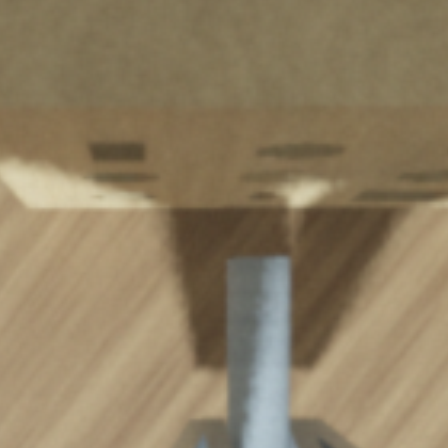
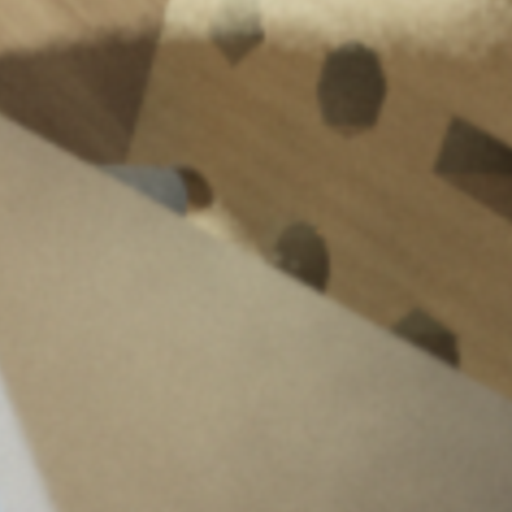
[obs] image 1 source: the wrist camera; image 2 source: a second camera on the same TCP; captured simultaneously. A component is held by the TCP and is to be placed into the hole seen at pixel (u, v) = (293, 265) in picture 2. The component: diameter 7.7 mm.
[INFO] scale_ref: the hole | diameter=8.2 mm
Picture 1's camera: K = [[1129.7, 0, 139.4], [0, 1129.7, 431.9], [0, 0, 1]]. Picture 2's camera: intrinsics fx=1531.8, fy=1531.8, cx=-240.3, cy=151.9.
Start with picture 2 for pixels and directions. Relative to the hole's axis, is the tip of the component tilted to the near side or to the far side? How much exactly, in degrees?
0°
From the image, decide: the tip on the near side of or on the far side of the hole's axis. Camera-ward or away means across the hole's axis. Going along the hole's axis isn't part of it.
Far side
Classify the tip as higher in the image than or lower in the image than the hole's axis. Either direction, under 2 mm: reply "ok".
Higher
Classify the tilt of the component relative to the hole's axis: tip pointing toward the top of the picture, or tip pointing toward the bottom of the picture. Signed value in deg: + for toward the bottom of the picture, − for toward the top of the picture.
0
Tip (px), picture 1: (258, 259)
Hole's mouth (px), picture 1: (279, 177)
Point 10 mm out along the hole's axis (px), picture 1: (278, 265)
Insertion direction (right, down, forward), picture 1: [0.00, -1.00, -0.08]
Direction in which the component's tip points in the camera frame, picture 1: [-0.01, -1.00, -0.08]
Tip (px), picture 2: (163, 205)
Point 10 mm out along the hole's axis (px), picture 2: (204, 265)
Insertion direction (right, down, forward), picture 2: [0.94, 0.02, 0.34]
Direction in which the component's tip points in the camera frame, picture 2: [0.94, 0.01, 0.33]
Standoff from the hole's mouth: 8.6 mm
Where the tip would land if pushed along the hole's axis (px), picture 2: (236, 206)
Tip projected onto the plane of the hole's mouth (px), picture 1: (258, 188)
